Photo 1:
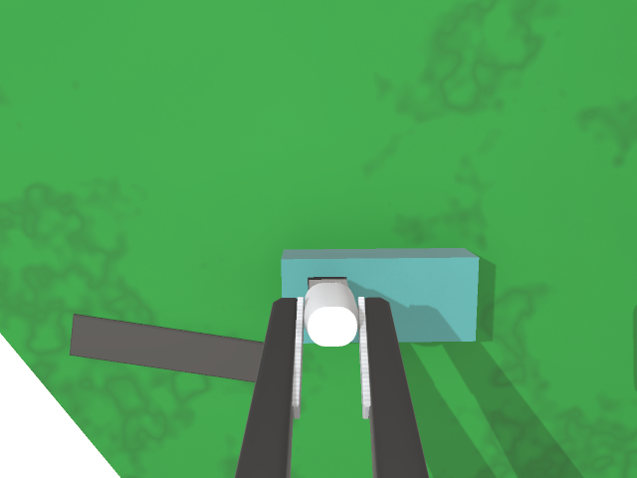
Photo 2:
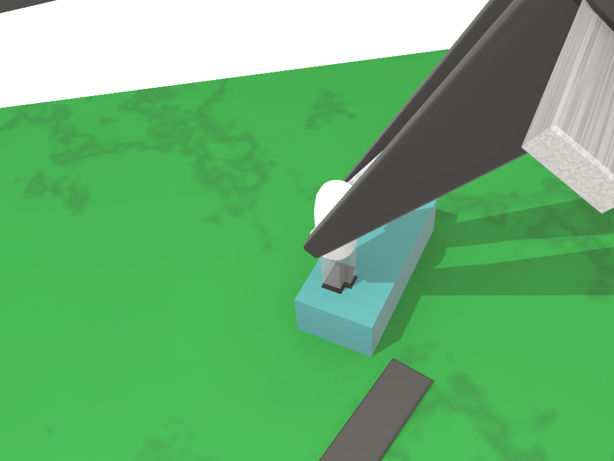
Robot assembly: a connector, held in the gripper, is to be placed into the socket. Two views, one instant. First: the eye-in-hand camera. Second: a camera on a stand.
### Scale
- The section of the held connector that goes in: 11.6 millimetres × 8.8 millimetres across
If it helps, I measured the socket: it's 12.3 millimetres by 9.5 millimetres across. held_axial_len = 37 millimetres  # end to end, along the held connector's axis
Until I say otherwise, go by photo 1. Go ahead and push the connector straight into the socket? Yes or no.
Yes. It's lined up and straight, so slide it straight in.
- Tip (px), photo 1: (327, 289)
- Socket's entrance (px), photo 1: (327, 288)
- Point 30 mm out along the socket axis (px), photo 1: (330, 316)
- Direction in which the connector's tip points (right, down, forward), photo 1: [-0.02, -0.16, 0.99]
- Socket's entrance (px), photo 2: (338, 277)
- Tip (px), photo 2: (338, 273)
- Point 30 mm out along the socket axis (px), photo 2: (336, 216)
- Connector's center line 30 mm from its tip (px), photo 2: (335, 211)
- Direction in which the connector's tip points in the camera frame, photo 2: [0.06, 0.67, 0.74]
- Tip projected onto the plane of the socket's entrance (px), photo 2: (338, 277)
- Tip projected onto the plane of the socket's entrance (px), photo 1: (327, 288)
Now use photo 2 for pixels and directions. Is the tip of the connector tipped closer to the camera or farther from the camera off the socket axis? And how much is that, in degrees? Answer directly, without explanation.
0 degrees
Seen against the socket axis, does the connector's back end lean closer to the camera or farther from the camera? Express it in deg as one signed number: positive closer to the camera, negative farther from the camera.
0
